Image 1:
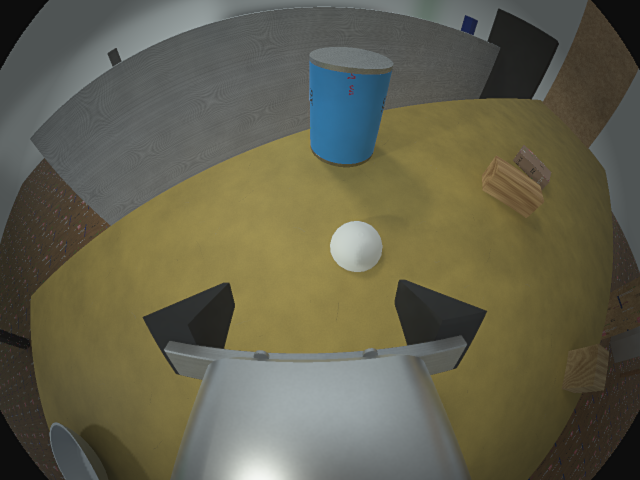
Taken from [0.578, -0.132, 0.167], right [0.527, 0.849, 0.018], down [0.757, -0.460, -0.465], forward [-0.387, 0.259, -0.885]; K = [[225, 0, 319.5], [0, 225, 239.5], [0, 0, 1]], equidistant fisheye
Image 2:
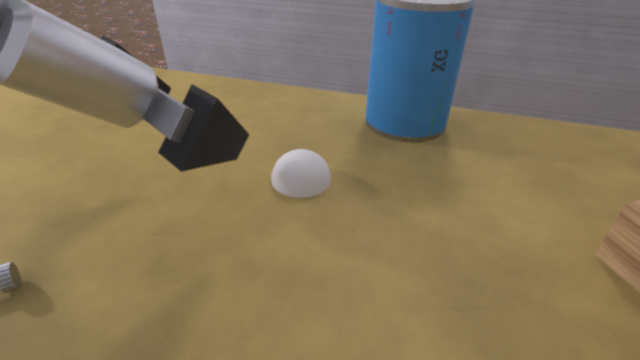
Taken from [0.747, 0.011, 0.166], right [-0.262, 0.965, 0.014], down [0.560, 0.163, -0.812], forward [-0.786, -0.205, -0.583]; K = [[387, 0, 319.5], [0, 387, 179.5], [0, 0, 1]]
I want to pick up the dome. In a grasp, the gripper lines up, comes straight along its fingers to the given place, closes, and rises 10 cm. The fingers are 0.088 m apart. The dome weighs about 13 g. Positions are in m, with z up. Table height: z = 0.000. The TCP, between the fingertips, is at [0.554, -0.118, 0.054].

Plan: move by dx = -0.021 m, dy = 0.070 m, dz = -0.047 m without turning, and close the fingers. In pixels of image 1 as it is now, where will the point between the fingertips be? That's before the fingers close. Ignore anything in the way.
[373, 242]

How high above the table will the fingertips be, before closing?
0.007 m

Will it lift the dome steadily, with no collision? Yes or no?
Yes
